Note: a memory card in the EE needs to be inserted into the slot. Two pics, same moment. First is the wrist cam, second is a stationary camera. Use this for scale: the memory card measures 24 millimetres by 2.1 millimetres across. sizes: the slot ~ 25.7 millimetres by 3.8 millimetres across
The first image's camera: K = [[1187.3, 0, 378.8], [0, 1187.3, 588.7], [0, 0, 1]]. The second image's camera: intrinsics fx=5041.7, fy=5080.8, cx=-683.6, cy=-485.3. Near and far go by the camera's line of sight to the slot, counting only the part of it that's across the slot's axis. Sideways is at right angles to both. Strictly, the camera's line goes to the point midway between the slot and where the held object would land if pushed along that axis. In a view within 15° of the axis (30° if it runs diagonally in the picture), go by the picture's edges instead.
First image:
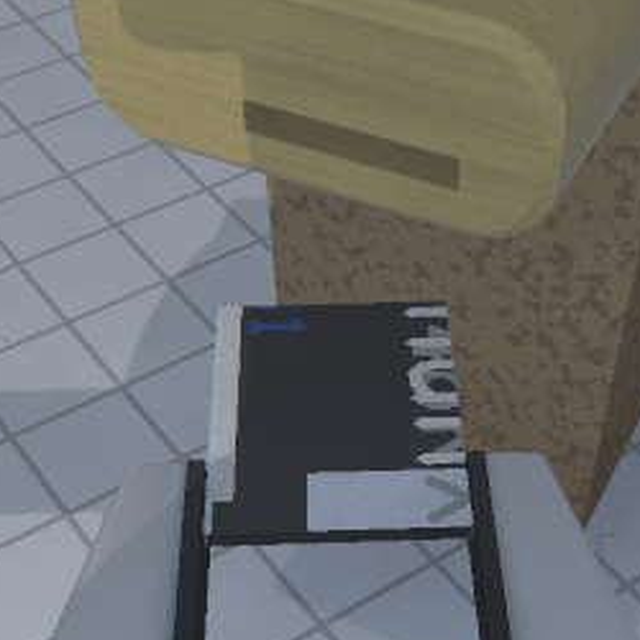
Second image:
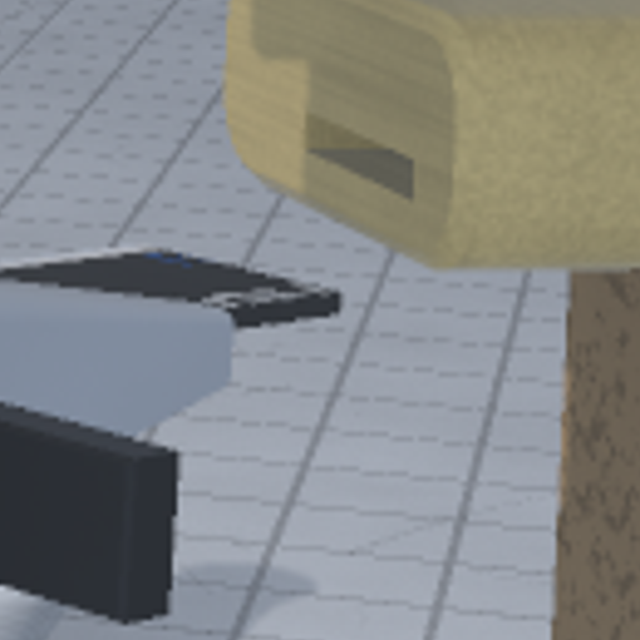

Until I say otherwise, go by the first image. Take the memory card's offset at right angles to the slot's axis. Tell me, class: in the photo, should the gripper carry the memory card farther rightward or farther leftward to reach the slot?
It should carry it farther leftward.

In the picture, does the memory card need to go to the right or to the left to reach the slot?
It needs to go to the left.

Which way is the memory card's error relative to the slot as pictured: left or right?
Right

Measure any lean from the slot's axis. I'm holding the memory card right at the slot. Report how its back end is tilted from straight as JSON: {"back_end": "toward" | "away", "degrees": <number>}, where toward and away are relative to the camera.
{"back_end": "toward", "degrees": 18.3}

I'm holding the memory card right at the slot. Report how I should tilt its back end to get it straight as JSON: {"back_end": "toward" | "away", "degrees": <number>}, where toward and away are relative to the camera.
{"back_end": "away", "degrees": 18.3}

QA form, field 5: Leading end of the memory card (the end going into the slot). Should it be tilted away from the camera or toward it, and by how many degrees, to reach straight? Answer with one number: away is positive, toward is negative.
-18.3°

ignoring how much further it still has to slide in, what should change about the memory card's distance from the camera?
make it closer

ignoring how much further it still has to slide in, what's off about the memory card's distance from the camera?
it's too far

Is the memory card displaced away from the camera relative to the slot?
Yes

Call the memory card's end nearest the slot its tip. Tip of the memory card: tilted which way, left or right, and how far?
22.7° to the left
